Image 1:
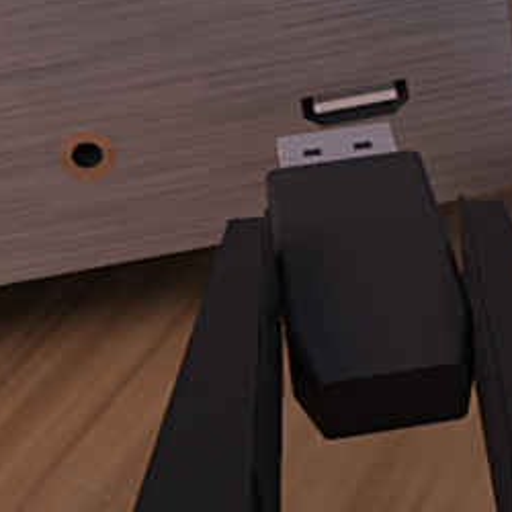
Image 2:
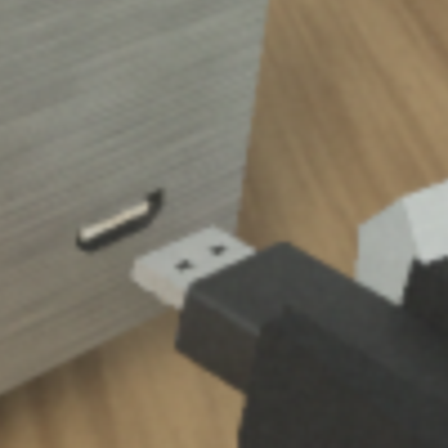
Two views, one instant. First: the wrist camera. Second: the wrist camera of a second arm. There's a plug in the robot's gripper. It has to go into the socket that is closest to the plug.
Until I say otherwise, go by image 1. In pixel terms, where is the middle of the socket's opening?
(355, 104)
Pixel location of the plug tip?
(333, 143)
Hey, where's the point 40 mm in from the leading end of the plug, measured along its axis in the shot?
(392, 394)
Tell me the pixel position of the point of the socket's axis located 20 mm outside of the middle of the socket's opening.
(369, 199)
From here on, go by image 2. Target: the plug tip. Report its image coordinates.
(170, 257)
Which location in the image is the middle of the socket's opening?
(120, 223)
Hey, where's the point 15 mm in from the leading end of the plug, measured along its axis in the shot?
(269, 317)
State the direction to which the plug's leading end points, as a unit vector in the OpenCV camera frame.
[-0.70, -0.48, 0.54]
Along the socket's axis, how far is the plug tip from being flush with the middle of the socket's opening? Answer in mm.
11.8 mm
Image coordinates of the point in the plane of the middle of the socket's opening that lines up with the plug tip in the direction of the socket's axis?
(102, 213)
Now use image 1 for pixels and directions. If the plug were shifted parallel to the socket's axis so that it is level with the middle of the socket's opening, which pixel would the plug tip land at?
(327, 91)
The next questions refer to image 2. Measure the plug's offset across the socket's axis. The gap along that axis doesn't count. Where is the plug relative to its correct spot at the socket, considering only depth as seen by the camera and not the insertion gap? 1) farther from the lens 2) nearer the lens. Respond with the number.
2
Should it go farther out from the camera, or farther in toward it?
Farther out from the camera, 4.4 mm.
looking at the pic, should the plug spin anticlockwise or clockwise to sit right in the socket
anticlockwise
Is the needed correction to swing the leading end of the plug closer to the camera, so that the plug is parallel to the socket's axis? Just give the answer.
no
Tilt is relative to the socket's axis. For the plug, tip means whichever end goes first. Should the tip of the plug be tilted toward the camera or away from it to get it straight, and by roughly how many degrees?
Away from the camera, 4°
